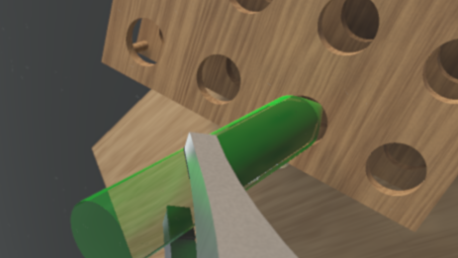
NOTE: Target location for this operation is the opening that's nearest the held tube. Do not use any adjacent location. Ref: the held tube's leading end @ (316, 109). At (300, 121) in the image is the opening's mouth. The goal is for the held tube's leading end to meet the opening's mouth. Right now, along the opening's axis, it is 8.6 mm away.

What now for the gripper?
Swing the held tube's rear end 7° to the right and 2° toward the top of the picture, pivoting on its tip. Shift the held tube 8.0 mm to the left and 9.4 mm toward the bottom of the picture. Then guide it straight in.
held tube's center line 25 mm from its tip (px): (284, 128)
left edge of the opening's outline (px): (275, 116)
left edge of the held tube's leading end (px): (309, 107)
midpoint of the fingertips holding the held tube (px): (186, 179)
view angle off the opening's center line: 26°
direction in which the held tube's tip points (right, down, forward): [0.67, -0.41, 0.62]
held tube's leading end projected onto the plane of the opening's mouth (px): (323, 103)
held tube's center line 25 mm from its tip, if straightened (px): (292, 127)
